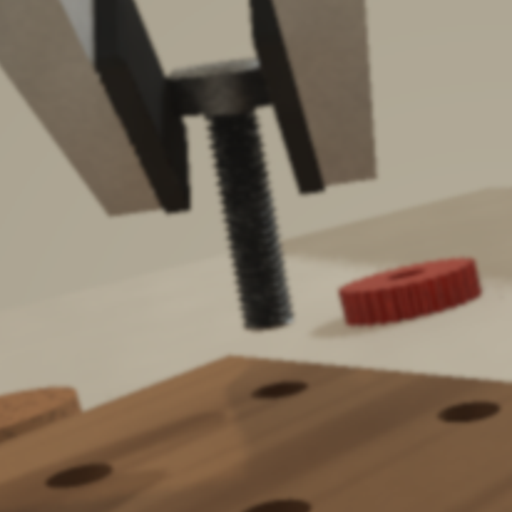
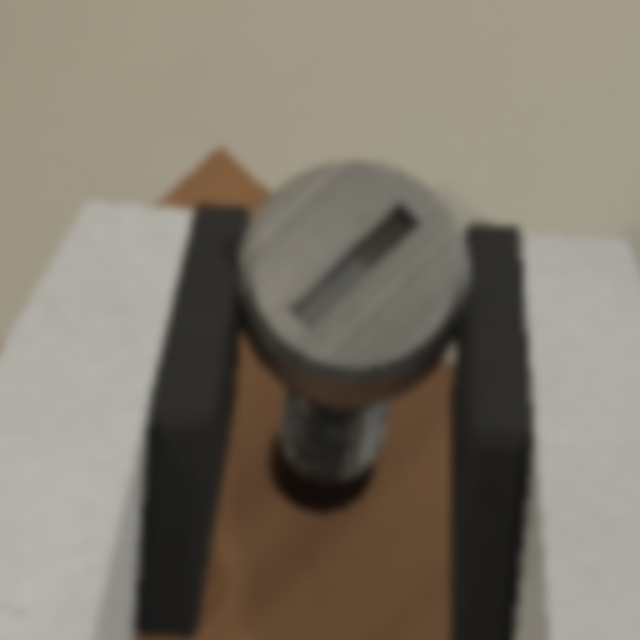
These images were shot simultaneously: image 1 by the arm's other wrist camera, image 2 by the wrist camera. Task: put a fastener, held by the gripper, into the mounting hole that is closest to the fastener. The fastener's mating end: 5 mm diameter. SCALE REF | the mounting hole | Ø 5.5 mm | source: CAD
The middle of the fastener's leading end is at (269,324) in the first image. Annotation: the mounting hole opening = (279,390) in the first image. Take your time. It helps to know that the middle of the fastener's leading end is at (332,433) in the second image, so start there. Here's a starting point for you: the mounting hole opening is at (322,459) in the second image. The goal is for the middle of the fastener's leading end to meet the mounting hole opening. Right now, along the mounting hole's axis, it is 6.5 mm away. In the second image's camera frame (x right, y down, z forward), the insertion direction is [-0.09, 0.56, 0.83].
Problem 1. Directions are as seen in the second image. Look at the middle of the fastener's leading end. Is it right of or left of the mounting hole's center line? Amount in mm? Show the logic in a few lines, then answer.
Tip at (332,433), mounting hole at (322,459)
Gap along the axis ≈ 6.5 mm
Pushed straight in, it lands at (328,473)
Its miss has a component of 7.2 px right
Scale that way ≈ 19.93 px/mm
Offset = 7.2 / 19.93 = 0.4 mm
=> right, 0.4 mm

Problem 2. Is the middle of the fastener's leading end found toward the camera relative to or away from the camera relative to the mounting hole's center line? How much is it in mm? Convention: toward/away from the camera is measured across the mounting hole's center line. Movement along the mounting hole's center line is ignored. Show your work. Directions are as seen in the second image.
The second image: tip at (332,433), mounting hole at (322,459)
The first image: tip at (269,324), mounting hole at (279,390)
Let g be the gap along the axis, d the offset away from the second image's camera, and s the offset to the right in the second image
s ≈ 0.4 mm
In the second image it looks 1.2 mm out along the axis: 0.29 g + 0.96 d = 1.2
In the first image it looks 6.1 mm out along the axis: 0.96 g + 0.26 d - 0.04 s = 6.1
Solving: g = 6.6 mm, d = -0.7 mm
=> toward, 0.7 mm

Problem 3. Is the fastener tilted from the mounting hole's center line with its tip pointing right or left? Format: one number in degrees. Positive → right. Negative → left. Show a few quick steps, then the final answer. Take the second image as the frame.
Tip at (332,433)
20 mm back along its center line: (351,290)
If it were straight, that would be at (346,282)
The difference has a component of 6.3 px right
At about 23.89 px/mm, that's 6.3 / 23.89 = 0.3 mm
Its rear end leans asin(0.3 / 20) = 1° that way, so its tip points left
=> -1

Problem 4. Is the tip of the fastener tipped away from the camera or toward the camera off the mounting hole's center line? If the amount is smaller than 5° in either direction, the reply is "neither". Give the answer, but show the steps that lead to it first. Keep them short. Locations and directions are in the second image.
If it were straight, the fastener would be seen about 18° from end-on
It's seen about 17° from end-on
Its rear end leans 18 - 17 = 1° toward the camera, so its tip points away from the camera
=> neither

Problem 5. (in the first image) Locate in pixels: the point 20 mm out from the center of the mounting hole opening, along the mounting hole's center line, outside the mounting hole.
(237,175)

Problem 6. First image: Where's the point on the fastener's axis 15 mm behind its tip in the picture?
(239,158)

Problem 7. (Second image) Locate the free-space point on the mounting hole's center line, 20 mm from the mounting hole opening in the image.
(334,319)

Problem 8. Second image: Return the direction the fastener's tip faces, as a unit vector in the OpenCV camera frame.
[-0.10, 0.54, 0.83]

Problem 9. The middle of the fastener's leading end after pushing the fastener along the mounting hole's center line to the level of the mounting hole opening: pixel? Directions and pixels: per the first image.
(282,391)
